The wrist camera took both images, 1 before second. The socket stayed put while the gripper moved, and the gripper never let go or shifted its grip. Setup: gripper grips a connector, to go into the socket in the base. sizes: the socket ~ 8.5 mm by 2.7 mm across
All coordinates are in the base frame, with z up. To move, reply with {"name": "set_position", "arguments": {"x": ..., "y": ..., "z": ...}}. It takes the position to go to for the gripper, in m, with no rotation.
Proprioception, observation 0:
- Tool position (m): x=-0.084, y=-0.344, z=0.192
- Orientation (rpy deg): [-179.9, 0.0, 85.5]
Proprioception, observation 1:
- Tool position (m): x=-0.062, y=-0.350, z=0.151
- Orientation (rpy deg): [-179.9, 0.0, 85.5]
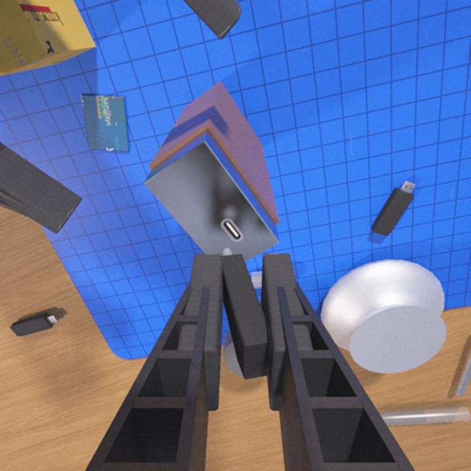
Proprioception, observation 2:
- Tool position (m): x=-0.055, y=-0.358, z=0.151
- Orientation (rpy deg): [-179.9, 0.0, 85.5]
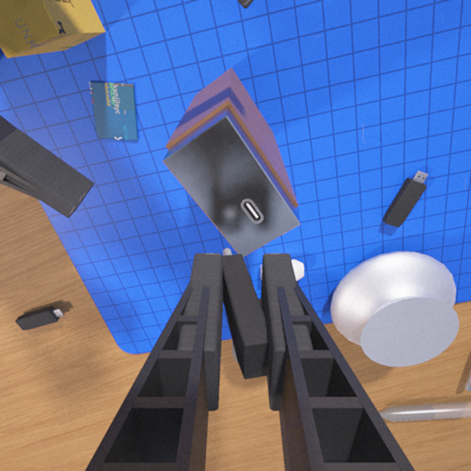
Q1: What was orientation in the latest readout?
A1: [-179.9, 0.0, 85.5]
